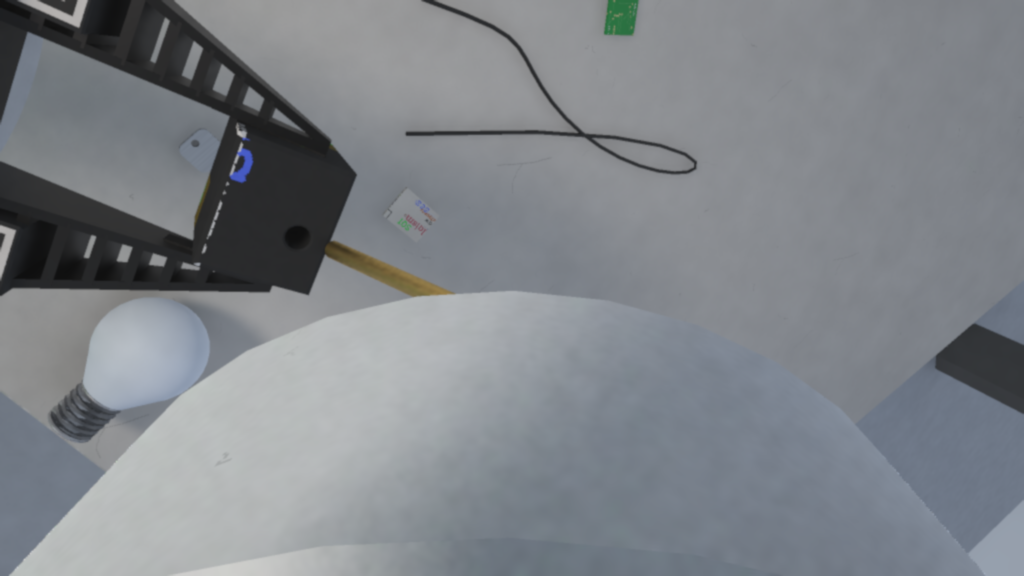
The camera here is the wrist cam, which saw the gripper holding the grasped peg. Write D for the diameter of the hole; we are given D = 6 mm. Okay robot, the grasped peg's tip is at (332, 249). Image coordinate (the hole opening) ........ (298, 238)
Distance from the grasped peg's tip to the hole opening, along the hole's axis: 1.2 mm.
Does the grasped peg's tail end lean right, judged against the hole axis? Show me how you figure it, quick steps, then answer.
Tip at (332, 249)
30 mm back along its center line: (417, 288)
If it were straight, that would be at (356, 298)
The difference has a component of 62.2 px right
At about 4.81 px/mm, that's 62.2 / 4.81 = 12.9 mm
Its tail end leans asin(12.9 / 30) = 25° that way, so its tip points left
Answer: Yes
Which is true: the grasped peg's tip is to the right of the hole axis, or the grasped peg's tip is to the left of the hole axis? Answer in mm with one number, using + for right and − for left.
6.4
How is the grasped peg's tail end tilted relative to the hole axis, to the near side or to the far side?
Far side
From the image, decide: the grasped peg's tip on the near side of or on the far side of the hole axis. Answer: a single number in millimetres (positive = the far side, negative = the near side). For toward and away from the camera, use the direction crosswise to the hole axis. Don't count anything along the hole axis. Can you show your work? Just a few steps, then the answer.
Tip at (332, 249), hole at (298, 238)
Gap along the axis ≈ 1.2 mm
Pushed straight in, it lands at (331, 247)
Its miss has a component of 20.9 px to the far side
Scale that way ≈ 3.95 px/mm
Offset = 20.9 / 3.95 = 5.3 mm
Answer: 5.3
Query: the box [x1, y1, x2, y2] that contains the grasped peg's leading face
[324, 240, 340, 258]
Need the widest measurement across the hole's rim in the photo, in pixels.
26 px
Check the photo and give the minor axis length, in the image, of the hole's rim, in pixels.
24 px
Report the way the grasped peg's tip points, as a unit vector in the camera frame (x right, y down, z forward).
[-0.77, -0.31, 0.55]
